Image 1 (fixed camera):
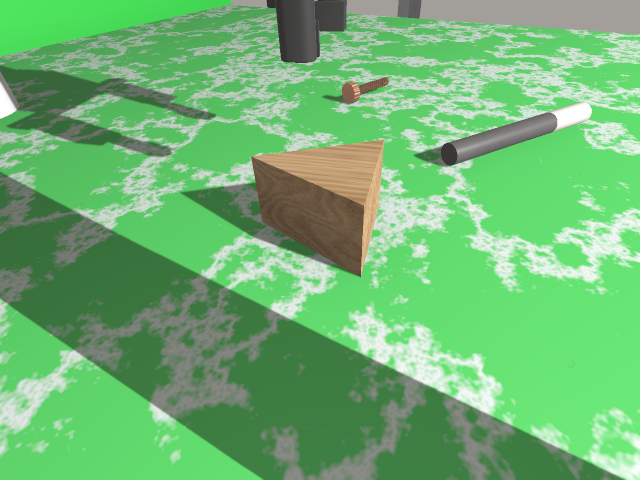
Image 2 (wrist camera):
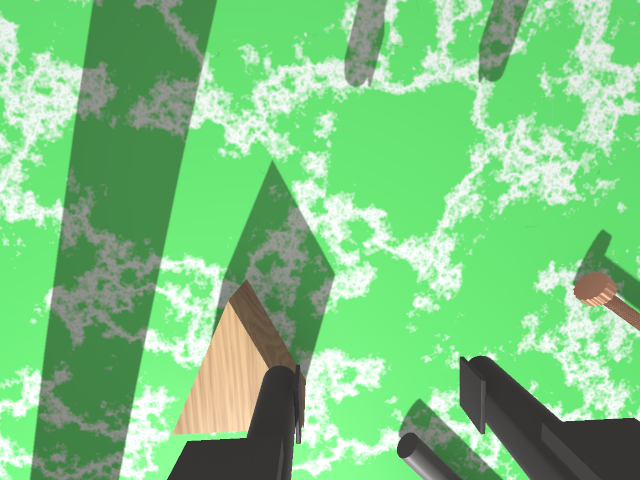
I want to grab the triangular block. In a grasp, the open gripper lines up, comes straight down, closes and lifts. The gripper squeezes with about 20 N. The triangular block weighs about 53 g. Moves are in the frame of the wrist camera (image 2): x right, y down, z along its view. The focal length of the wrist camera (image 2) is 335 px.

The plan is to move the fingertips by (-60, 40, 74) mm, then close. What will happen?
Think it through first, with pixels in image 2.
Open fingertips: (203, 401) and (300, 397)
Their height above the table: 13 mm
Way in: a finger hits the triangular block at (297, 417).
Answer: A finger hits the triangular block on the way in.
